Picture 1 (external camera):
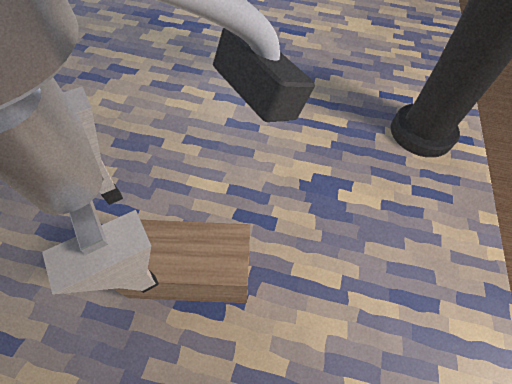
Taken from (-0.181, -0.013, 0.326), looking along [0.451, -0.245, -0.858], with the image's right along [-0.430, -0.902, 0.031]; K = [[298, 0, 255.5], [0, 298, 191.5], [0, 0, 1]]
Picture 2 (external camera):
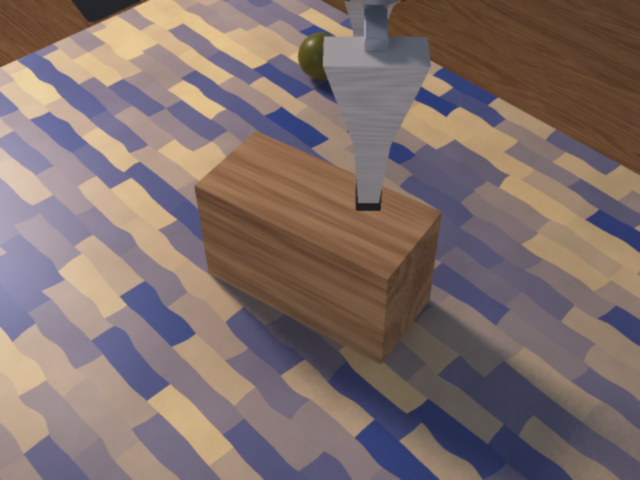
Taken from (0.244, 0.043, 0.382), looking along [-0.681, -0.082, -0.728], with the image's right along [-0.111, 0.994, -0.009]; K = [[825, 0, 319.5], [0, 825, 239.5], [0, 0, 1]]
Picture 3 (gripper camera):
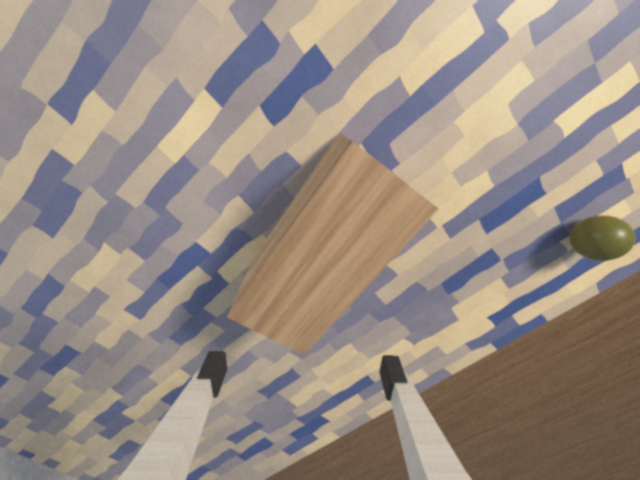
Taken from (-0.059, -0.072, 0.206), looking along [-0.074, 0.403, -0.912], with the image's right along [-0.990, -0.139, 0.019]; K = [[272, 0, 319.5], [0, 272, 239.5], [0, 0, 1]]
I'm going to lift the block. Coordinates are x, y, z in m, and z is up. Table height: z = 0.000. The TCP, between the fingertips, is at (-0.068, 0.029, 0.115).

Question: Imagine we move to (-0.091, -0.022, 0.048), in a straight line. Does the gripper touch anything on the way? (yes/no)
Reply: yes

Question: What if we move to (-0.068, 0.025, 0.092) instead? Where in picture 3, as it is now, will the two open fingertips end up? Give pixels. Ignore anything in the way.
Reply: (239, 317) and (372, 321)

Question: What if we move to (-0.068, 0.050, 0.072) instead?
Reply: (247, 327) and (357, 330)

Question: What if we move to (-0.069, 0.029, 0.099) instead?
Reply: (238, 334) and (375, 338)

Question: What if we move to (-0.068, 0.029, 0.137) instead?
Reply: (210, 406) and (392, 409)

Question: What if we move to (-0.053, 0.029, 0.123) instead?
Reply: (184, 372) and (350, 376)

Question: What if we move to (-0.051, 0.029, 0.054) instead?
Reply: (227, 281) and (334, 285)

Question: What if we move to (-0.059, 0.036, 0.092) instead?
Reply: (223, 332) and (353, 336)

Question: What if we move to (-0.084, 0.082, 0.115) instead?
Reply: (258, 434) and (387, 435)
